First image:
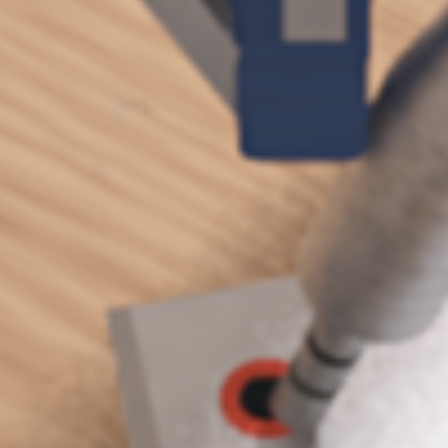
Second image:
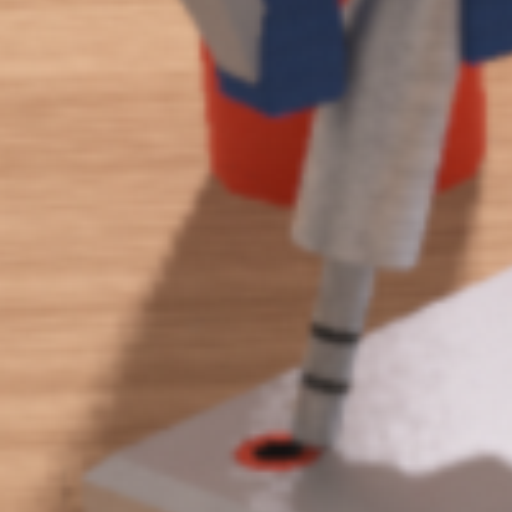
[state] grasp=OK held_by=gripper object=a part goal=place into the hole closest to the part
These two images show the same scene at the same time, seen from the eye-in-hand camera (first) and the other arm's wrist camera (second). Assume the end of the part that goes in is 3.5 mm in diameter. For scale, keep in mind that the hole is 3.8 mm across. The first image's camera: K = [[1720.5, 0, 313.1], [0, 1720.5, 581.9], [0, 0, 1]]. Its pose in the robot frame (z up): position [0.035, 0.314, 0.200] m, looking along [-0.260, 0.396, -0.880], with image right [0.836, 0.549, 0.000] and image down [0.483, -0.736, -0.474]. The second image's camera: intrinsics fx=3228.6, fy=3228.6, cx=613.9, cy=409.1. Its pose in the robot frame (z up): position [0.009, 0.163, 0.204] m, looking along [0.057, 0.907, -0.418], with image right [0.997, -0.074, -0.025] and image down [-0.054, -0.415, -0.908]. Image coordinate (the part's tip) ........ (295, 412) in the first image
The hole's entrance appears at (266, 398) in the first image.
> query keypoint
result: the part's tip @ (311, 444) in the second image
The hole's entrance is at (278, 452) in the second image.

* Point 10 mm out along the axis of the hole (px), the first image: (262, 300)
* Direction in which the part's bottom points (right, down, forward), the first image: [-0.31, 0.44, 0.84]
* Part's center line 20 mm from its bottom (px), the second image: (371, 163)
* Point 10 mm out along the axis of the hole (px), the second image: (268, 318)
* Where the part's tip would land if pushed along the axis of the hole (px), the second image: (312, 451)
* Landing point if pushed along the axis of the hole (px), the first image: (295, 416)

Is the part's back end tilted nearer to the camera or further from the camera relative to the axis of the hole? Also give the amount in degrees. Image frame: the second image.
9 deg further

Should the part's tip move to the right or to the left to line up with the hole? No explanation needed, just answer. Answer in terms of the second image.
Left

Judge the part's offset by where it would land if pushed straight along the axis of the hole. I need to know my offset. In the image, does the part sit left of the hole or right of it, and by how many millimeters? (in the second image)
Right of it, 2.3 mm

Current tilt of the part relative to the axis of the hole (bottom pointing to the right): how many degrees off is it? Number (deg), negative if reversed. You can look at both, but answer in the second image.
-16

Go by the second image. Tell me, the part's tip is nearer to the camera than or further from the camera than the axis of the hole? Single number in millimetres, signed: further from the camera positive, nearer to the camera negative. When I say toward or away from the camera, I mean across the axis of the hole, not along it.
-0.3
